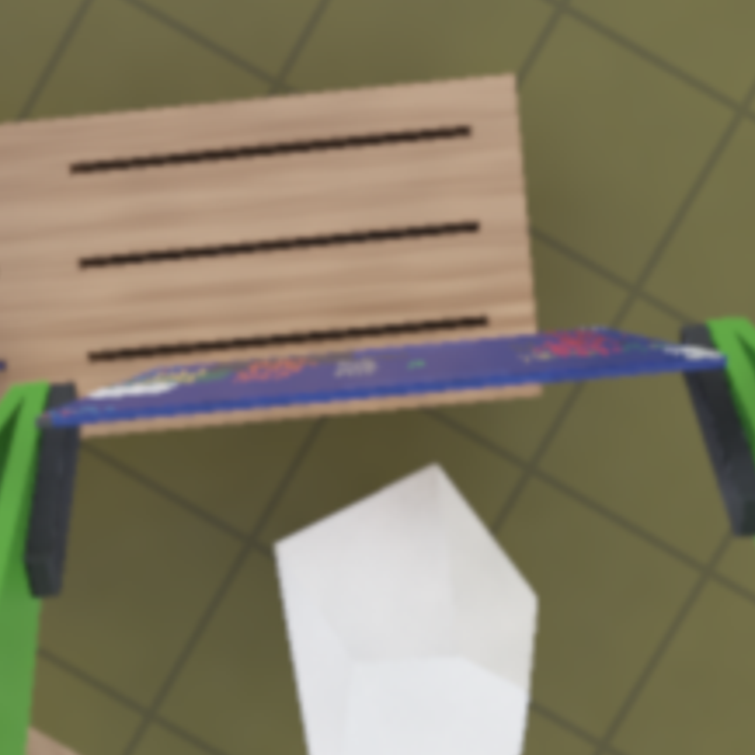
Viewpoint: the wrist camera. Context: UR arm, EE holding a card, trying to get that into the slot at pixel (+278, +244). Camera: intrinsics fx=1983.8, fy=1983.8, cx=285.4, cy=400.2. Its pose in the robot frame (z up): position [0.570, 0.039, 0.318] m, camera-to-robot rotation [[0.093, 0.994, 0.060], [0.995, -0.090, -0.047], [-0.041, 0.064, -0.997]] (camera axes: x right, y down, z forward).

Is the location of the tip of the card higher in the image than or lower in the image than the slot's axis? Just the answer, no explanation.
Lower

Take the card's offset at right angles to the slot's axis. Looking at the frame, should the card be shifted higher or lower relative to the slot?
Higher

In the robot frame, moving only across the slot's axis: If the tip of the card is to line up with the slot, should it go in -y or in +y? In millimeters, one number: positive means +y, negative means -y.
-12.1

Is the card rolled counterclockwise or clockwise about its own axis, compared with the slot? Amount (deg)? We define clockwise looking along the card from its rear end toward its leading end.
0°

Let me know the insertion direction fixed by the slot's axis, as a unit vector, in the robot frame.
[0.00, 0.00, -1.00]

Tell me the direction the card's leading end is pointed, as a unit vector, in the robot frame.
[0.00, 0.00, -1.00]

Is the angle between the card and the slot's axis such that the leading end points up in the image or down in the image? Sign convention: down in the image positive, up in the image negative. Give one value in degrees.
0

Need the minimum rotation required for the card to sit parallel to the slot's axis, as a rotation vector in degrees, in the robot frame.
[0, 0, 0]
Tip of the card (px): [377, 351]
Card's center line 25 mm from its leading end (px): [377, 359]
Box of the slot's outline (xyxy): [83, 220, 474, 269]
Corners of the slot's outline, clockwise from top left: [83, 257], [473, 220], [474, 232], [84, 269]
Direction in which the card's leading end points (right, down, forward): [0.05, -0.06, 1.00]
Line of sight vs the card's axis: 2°
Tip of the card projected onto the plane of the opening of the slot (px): [376, 342]
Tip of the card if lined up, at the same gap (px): [267, 241]
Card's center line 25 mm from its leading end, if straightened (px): [378, 360]
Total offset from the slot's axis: 18.8 mm
